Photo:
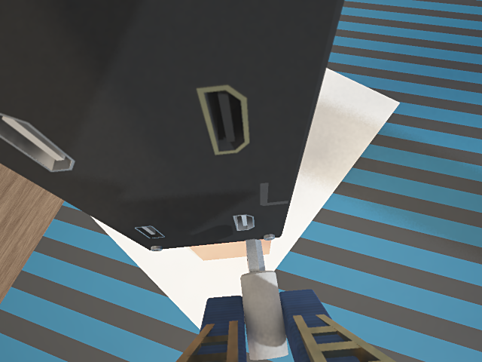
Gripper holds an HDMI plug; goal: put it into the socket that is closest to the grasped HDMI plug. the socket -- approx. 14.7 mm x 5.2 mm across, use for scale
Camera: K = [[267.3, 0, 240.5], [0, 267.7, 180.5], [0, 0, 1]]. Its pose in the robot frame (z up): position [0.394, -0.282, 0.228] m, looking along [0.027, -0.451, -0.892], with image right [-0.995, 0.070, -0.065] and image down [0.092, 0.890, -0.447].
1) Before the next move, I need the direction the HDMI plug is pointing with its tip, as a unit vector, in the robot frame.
[0.05, -1.00, -0.01]
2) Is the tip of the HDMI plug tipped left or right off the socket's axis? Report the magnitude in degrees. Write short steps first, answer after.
Tip at (252, 244)
20 mm back along its center line: (263, 318)
If it were straight, that would be at (260, 318)
The difference has a component of 2.4 px right
At about 3.69 px/mm, that's 2.4 / 3.69 = 0.7 mm
Its rear end leans asin(0.7 / 20) = 2° that way, so its tip points left
=> Left, 2°
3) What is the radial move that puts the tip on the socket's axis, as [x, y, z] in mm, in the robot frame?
[1.9, 0.0, 0.0]
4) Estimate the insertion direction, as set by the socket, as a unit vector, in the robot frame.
[0.01, -1.00, 0.00]
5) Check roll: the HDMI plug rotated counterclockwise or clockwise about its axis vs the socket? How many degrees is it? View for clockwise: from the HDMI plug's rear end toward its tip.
Clockwise, 3°
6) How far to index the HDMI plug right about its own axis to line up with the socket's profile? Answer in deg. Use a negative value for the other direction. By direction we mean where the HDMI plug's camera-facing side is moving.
-3
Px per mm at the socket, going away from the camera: 1.0
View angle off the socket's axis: 72°
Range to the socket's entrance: 8.6 cm
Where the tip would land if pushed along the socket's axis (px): (250, 222)
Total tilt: 2°
